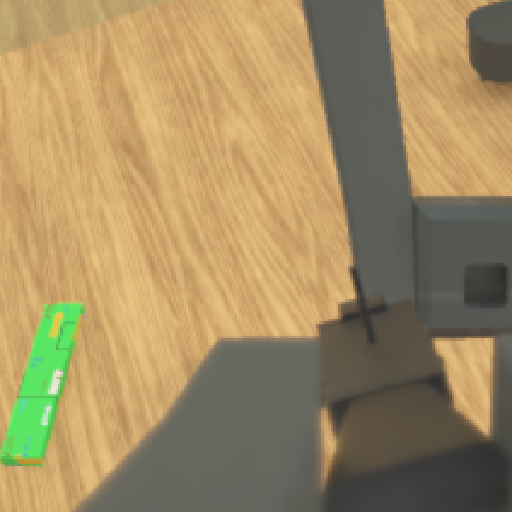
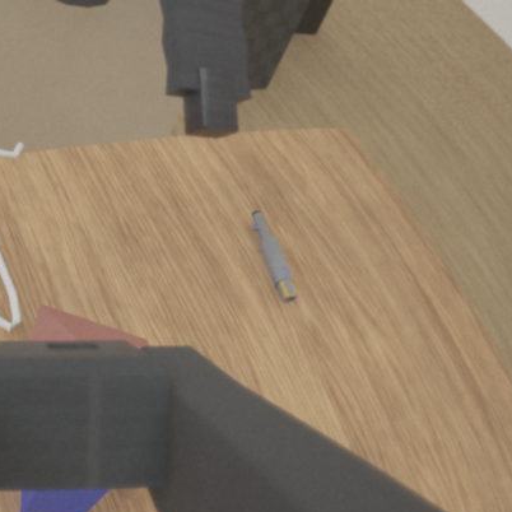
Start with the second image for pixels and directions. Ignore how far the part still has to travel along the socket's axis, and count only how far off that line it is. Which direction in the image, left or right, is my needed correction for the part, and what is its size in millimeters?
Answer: Left, 19.2 mm
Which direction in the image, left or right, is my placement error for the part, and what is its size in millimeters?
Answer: Right, 19.2 mm
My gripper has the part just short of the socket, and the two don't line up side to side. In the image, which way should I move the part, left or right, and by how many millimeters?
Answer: Left, 19.2 mm
